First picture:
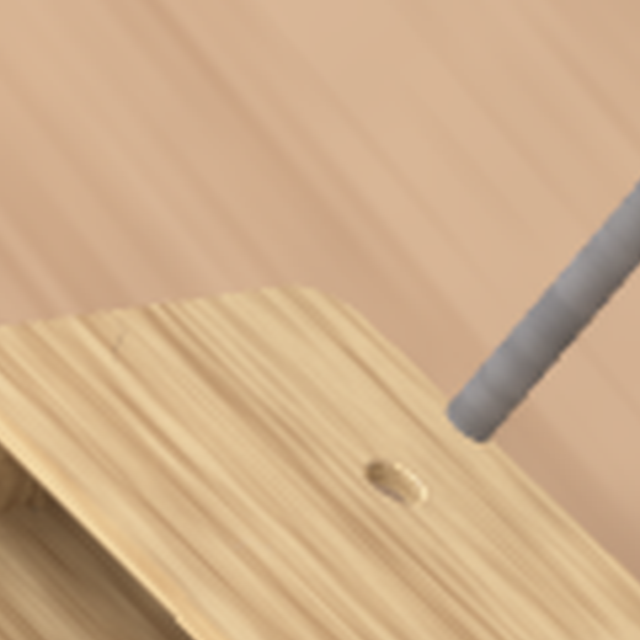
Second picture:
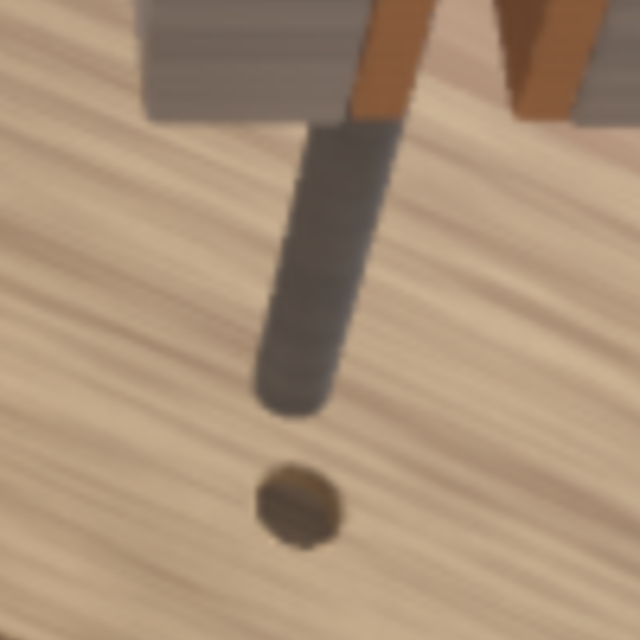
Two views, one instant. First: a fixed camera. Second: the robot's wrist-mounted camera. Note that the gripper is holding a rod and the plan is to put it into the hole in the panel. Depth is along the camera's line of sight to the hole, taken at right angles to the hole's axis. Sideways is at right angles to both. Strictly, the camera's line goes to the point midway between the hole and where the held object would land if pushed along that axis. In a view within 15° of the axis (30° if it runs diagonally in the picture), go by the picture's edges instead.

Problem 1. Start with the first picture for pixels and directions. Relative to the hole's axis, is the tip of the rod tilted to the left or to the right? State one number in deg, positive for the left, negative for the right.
11
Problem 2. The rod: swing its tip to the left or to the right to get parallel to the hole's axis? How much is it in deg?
Right, 11°
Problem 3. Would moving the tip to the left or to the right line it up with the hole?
Left
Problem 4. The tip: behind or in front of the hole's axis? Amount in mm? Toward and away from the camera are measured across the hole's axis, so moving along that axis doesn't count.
In front, 2.7 mm
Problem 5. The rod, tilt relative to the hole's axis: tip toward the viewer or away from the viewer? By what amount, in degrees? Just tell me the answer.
Away, 1°
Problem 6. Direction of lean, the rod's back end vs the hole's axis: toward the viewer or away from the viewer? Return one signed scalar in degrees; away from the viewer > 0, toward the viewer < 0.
-1
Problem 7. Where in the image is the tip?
(467, 423)
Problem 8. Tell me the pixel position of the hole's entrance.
(395, 482)
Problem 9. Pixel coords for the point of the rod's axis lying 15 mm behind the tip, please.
(577, 296)
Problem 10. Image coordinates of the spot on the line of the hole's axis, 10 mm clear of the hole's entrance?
(447, 386)
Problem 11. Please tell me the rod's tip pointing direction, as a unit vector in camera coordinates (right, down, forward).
[-0.53, 0.66, 0.54]
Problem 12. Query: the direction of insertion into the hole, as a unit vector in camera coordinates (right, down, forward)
[-0.37, 0.76, 0.53]
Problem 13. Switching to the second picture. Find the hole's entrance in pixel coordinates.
(299, 506)
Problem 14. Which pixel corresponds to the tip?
(291, 384)
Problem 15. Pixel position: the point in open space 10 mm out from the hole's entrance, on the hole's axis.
(356, 420)
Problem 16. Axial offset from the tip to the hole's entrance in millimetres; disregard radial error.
9.4 mm
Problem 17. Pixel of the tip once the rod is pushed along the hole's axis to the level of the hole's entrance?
(241, 466)
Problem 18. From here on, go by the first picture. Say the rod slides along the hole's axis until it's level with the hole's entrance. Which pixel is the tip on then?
(418, 513)
